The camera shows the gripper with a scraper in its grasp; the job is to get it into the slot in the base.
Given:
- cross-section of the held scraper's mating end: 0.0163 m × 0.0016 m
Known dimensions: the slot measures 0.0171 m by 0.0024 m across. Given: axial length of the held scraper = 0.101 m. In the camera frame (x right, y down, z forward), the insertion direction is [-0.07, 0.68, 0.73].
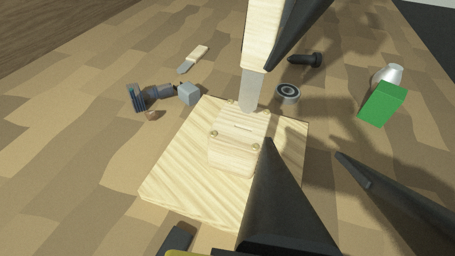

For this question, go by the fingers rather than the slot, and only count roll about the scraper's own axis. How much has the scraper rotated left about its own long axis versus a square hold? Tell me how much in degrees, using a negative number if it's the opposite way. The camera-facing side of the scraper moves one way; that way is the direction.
-32
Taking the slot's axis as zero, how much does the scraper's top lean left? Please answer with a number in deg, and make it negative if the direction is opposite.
0
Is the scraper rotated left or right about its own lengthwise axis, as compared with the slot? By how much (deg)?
left, 1°
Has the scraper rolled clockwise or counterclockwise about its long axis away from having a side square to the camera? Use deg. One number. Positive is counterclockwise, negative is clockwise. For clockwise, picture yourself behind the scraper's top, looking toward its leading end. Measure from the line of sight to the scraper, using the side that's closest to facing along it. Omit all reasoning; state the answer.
-9
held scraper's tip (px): (245, 113)
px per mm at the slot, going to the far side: 0.8
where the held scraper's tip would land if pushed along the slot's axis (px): (242, 129)
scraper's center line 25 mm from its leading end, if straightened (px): (250, 89)
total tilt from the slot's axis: 0°
